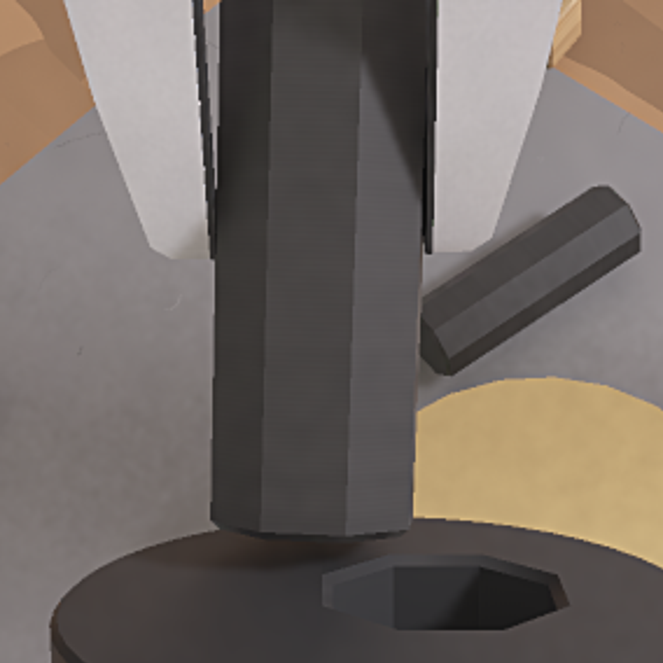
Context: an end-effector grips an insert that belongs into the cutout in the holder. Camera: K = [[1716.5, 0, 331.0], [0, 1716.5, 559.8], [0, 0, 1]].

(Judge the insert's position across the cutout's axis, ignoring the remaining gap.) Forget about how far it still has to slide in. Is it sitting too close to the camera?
No
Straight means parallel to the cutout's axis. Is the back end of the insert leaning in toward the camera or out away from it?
away
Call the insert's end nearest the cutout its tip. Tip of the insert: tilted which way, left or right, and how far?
1.6° to the left
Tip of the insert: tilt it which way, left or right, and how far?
1.6° to the right
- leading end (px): (313, 527)
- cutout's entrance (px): (443, 589)
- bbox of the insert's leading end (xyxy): [221, 513, 403, 542]
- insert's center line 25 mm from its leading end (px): (320, 287)
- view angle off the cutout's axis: 72.0 deg
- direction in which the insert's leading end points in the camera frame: [-0.03, 0.98, 0.17]
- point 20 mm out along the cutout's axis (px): (447, 391)
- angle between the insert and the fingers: 29.0 deg
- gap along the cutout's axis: 3.0 mm
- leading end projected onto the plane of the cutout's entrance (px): (313, 555)
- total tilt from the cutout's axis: 7.4 deg
